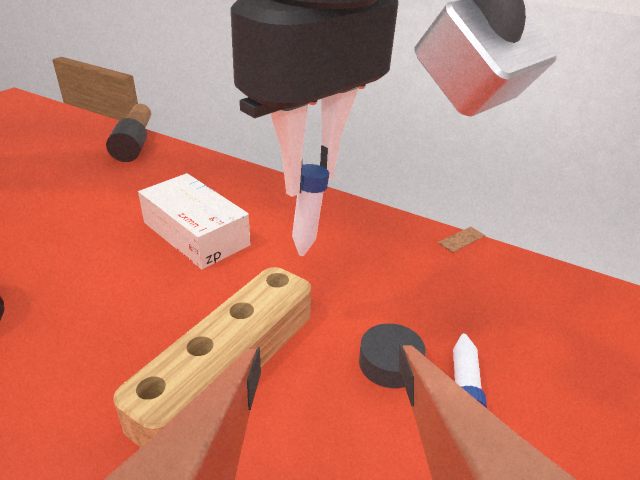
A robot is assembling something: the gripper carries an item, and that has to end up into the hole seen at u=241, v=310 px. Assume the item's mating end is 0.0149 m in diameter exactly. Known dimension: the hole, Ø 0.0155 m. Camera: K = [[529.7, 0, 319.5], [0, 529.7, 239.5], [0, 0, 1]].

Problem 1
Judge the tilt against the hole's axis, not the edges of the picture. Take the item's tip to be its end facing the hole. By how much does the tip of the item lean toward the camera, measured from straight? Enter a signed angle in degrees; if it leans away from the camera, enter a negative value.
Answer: 2°
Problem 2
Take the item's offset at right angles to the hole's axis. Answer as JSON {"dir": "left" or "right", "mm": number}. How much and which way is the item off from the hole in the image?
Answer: {"dir": "right", "mm": 38.8}
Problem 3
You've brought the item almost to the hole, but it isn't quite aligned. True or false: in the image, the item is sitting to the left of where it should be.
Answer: False
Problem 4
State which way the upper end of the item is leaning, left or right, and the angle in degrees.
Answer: Right, 6 degrees
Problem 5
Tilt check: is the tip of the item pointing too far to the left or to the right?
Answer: left
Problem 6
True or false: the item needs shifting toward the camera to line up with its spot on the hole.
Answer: True
